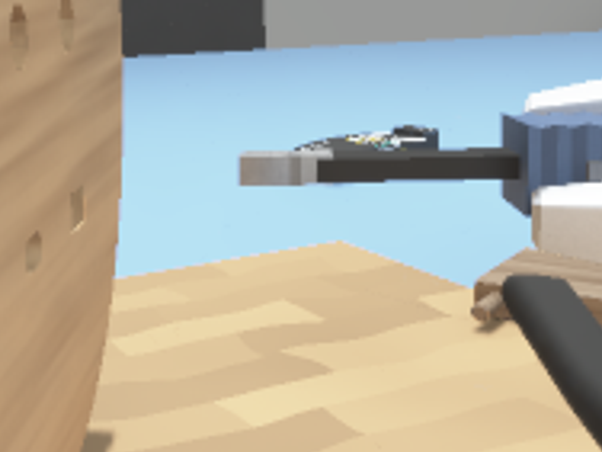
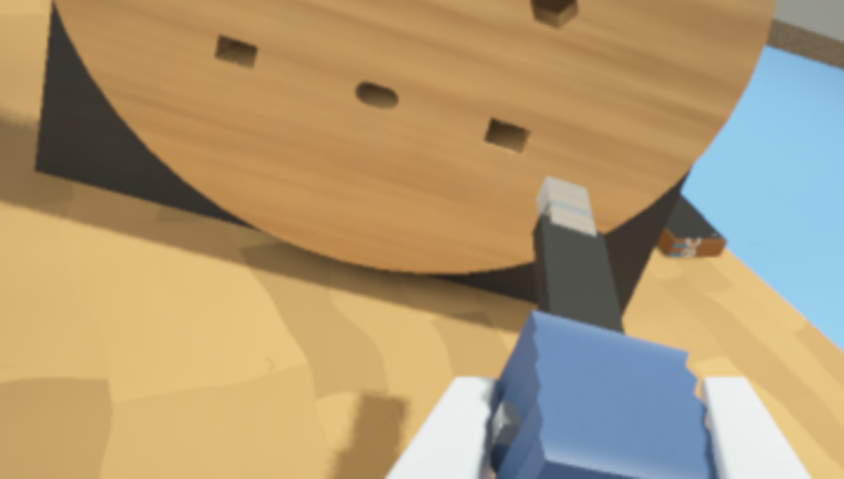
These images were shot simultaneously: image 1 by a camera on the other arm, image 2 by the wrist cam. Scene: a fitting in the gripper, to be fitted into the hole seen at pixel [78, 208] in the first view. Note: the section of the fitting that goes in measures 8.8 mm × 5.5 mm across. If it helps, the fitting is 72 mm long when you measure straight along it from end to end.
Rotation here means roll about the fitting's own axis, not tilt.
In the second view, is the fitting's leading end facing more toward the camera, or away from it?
Away
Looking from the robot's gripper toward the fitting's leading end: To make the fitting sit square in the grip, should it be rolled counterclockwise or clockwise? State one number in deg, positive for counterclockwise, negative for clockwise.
+24
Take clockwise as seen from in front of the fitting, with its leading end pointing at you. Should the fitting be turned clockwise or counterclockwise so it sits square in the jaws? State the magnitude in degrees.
Clockwise, 24°
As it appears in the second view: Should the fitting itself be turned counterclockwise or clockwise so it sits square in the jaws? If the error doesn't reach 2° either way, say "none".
Counterclockwise
